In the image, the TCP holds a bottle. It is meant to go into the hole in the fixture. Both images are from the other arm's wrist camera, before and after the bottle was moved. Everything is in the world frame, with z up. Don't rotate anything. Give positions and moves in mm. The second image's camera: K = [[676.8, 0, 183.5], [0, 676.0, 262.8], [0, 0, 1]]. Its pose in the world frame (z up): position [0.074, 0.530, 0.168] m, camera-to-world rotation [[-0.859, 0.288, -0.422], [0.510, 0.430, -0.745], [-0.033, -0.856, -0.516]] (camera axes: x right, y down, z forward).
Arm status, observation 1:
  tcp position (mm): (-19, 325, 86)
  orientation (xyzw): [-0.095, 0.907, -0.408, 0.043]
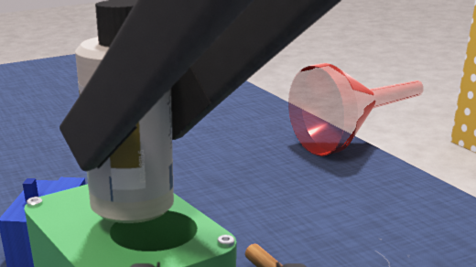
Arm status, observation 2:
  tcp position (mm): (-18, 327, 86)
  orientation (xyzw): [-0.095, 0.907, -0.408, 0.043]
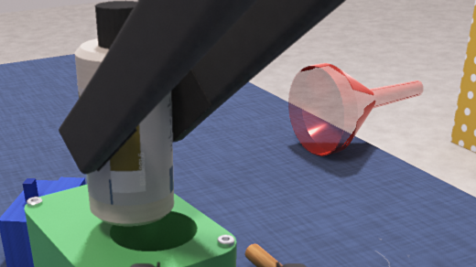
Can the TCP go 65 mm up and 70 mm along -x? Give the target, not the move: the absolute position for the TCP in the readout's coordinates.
(-88, 327, 151)

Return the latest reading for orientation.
[-0.095, 0.907, -0.408, 0.043]

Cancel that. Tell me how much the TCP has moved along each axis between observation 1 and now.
(1, 2, 0)

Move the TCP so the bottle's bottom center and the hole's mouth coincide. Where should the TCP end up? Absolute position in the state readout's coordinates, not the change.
(-23, 333, 79)
